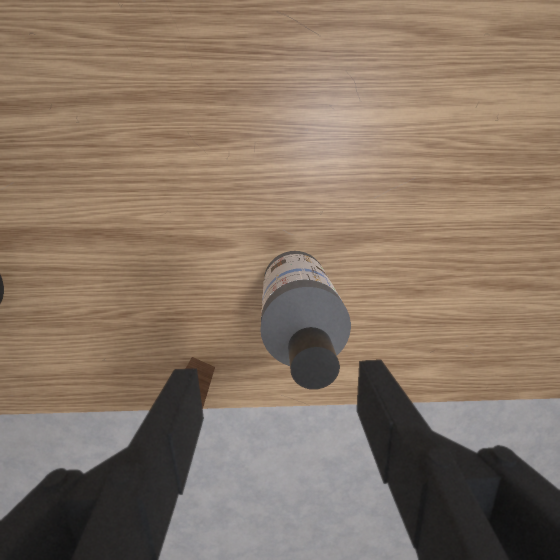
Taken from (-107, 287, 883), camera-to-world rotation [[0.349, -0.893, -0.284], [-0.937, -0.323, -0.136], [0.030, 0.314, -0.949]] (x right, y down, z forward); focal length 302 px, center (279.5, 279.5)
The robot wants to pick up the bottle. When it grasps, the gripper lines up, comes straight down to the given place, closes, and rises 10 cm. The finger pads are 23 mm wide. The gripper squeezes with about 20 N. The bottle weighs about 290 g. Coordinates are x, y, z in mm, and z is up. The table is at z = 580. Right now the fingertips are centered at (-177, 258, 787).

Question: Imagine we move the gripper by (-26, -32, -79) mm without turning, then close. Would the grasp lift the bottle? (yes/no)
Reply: yes

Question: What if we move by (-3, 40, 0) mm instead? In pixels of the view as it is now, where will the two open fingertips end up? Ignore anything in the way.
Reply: (91, 371) and (256, 363)

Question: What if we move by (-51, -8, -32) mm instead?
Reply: (201, 433) and (314, 427)
